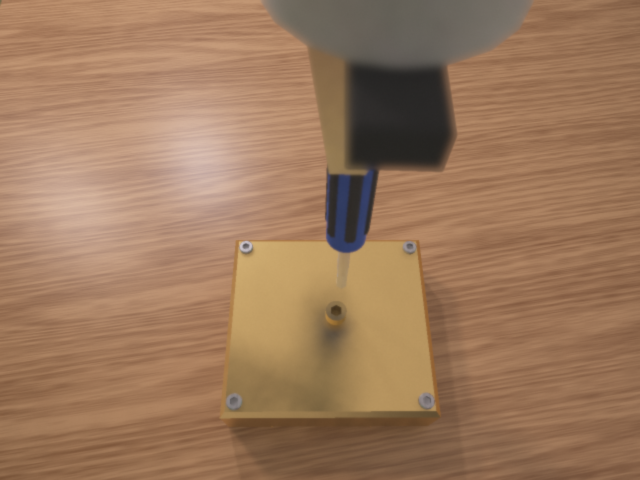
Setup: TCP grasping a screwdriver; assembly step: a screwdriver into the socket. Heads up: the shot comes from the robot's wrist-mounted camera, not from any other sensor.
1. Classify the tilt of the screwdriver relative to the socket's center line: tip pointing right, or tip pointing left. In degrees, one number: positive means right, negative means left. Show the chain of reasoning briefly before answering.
Tip at (341, 284)
50 mm back along its center line: (348, 206)
If it were straight, that would be at (349, 219)
The difference has a component of 2.5 px left
At about 3.15 px/mm, that's 2.5 / 3.15 = 0.8 mm
Its back end leans asin(0.8 / 50) = 1° that way, so its tip points right
Final answer: 1
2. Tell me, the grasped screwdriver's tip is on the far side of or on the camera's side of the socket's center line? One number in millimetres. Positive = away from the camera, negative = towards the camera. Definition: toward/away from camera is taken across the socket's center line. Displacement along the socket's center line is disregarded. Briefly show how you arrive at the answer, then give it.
Tip at (341, 284), socket at (336, 310)
Gap along the axis ≈ 6.9 mm
Pushed straight in, it lands at (340, 290)
Its miss has a component of 20.1 px away from the camera
Scale that way ≈ 2.25 px/mm
Offset = 20.1 / 2.25 = 8.9 mm
Final answer: 8.9
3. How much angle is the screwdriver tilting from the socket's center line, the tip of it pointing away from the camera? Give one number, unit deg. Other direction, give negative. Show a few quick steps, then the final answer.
If it were straight, the screwdriver would be seen about 24° from end-on
It's seen about 30° from end-on
Its back end leans 30 - 24 = 6° away from the camera, so its tip points towards the camera
Final answer: -6
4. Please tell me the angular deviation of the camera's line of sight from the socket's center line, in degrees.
21
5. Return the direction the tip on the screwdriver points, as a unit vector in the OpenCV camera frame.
[-0.01, 0.57, 0.82]
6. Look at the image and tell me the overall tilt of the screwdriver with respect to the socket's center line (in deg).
6
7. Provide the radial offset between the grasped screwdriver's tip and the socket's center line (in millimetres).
8.9
